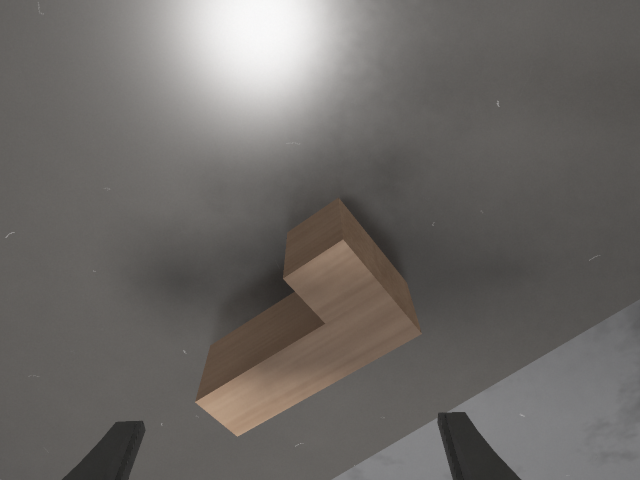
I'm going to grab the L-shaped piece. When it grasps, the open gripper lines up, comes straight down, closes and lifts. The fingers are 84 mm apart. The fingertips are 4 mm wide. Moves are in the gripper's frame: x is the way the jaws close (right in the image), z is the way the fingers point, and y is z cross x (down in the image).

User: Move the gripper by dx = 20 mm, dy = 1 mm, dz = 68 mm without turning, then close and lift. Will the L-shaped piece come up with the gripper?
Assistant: Yes

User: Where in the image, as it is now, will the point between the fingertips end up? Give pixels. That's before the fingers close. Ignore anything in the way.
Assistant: (346, 287)

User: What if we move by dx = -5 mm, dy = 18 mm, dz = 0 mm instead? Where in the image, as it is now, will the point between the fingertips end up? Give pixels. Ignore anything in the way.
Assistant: (278, 462)

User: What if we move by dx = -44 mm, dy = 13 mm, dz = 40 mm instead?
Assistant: (178, 362)
